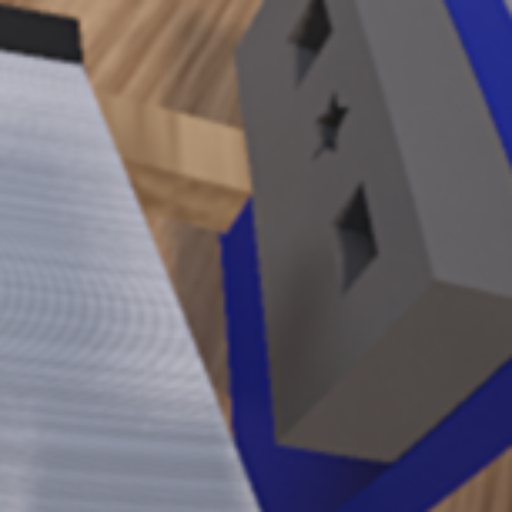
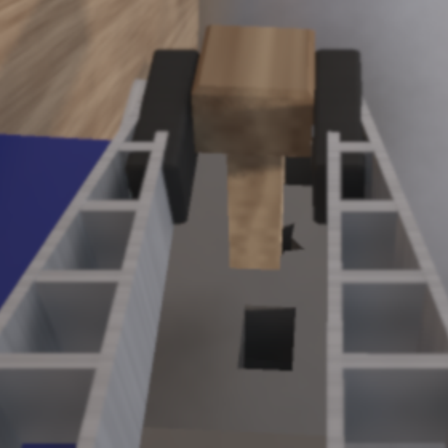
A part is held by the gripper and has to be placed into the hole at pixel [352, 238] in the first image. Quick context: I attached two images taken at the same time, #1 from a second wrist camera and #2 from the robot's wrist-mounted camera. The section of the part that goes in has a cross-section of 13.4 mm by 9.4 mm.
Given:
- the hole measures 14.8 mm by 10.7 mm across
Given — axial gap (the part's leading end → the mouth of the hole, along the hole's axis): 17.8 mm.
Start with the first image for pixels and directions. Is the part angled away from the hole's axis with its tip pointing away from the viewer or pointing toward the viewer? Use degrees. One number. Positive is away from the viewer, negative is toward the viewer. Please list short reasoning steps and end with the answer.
If it were straight, the part would be seen about 69° from end-on
It's seen about 70° from end-on
Its rear end leans 70 - 69 = 1° away from the viewer, so its tip points toward the viewer
Answer: -1
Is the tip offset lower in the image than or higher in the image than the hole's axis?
higher
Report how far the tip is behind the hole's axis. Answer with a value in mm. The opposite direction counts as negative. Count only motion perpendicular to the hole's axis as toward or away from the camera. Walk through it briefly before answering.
The first image: tip at [235, 181], hole at [352, 238]
The second image: tip at [257, 241], hole at [267, 336]
Let g be the gap along the axis, d the offset away from the first image's camera, and s the offset downward in the first image
s ≈ -3.9 mm
In the first image it looks 19.7 mm out along the axis: 0.88 g + 0.47 d + 0.01 s = 19.7
In the second image it looks -2.6 mm across the axis (right is positive): -0.64 d - 0.77 s = -2.6
Solving: g = 17.8 mm, d = 8.8 mm
Answer: 8.8
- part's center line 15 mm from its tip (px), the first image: [144, 157]
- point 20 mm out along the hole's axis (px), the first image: [235, 208]
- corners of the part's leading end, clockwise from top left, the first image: [243, 130], [252, 192], [225, 233], [219, 171]
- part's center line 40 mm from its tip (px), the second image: [257, 79]
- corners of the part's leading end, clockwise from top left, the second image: [236, 215], [282, 216], [279, 269], [230, 268]
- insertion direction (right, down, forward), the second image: [-0.06, 0.80, 0.59]
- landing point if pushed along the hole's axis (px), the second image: [256, 299]
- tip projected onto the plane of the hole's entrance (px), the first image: [334, 208]
